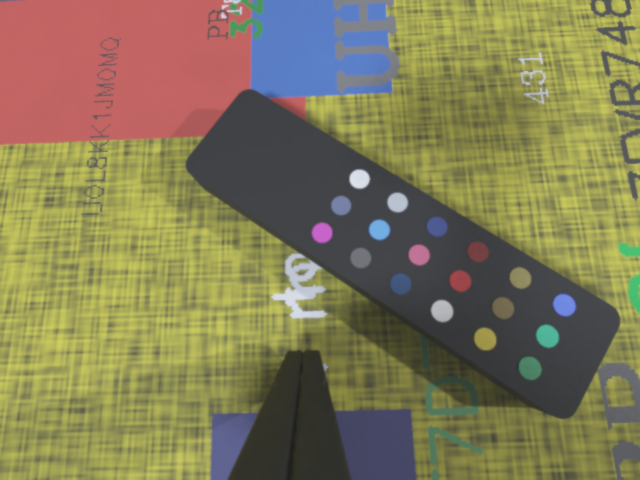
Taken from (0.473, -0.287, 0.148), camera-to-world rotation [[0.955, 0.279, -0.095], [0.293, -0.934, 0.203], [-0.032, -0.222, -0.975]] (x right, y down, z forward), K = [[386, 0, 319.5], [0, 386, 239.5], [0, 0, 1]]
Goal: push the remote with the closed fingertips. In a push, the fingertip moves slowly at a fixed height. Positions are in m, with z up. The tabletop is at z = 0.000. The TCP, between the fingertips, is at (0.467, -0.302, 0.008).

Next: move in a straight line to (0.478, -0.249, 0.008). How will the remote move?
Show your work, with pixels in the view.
The push goes from (304, 365) to (377, 230).
In the view, it goes mostly up.
The center of mass is at (385, 241).
The push's line passes left of the center of mass.
Pushing up, left of the center of mass, turns it clockwise.
Answer: It slides, and turns clockwise by about 15° (seen from above).
